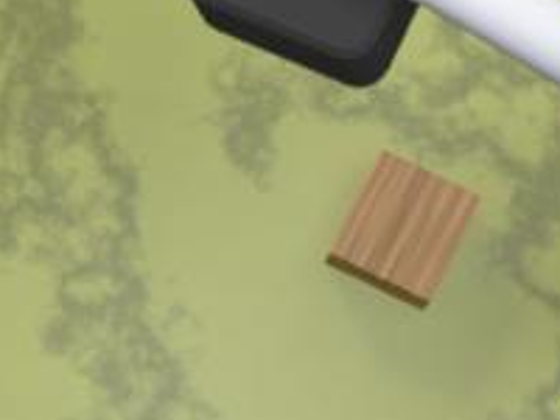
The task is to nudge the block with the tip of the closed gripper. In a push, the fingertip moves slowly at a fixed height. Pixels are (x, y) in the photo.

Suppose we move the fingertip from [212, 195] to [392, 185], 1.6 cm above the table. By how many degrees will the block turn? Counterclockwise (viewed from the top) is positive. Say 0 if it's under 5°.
-17
